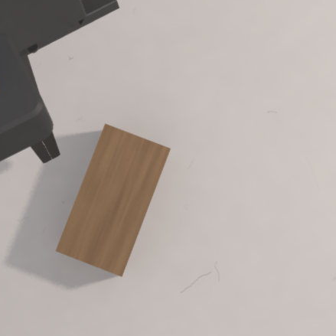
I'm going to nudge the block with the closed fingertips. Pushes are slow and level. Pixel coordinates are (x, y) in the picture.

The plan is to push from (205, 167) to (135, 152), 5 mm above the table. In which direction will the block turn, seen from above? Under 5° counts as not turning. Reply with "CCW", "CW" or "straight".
CCW
